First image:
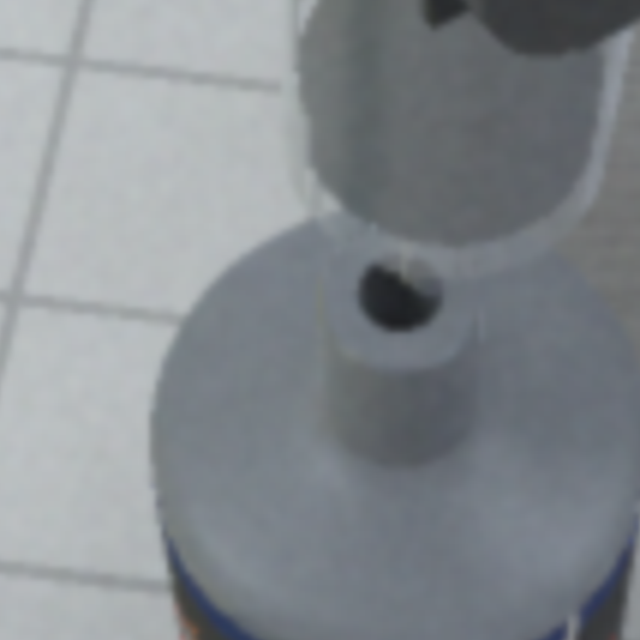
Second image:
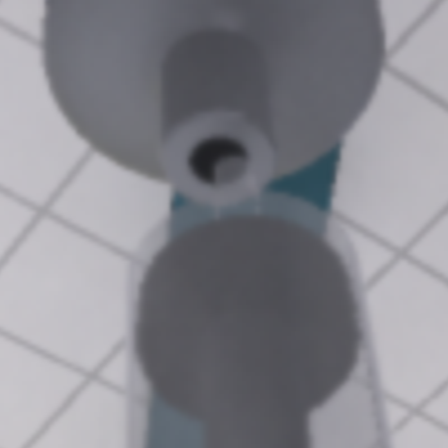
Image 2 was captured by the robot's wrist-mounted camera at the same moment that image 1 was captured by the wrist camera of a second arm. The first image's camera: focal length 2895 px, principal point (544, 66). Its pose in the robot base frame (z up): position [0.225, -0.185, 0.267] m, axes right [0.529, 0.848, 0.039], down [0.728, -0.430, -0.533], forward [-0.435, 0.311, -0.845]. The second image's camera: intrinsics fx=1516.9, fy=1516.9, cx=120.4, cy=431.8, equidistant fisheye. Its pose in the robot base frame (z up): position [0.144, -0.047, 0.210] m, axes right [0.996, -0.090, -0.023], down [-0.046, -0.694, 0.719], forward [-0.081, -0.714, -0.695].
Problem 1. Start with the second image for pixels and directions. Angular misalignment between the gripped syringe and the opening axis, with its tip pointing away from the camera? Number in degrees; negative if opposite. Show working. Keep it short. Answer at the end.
If it were straight, the gripped syringe would be seen about 36° from end-on
It's seen about 34° from end-on
Its tail end leans 36 - 34 = 2° toward the camera, so its tip points away from the camera
Answer: +2
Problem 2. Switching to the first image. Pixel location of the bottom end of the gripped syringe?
(430, 270)
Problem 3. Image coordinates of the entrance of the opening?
(400, 293)
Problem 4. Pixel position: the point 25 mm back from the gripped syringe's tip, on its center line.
(450, 75)
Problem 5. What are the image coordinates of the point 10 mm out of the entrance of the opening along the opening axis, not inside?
(400, 223)
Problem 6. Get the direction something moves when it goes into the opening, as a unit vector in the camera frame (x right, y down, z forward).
[-0.04, 0.53, 0.85]
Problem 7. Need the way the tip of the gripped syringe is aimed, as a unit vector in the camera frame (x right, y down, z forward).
[-0.08, 0.54, 0.84]
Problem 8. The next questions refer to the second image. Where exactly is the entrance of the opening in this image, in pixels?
(218, 161)
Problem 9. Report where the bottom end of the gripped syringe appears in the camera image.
(233, 172)
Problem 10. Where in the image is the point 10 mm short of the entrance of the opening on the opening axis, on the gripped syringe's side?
(221, 222)
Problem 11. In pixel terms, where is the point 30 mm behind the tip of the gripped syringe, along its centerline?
(251, 374)
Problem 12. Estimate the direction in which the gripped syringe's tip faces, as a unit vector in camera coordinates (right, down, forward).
[0.01, -0.69, 0.72]
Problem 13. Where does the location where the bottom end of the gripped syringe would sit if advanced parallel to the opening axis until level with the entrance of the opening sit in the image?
(232, 148)
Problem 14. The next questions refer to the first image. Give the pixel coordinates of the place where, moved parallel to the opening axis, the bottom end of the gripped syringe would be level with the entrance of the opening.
(430, 298)
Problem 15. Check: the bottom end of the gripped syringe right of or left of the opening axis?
Right
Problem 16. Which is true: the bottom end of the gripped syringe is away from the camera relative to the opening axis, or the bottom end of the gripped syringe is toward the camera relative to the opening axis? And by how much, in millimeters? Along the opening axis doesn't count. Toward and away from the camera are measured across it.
Toward, 0.4 mm
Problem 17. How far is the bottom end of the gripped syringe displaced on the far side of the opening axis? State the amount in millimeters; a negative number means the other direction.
-0.4
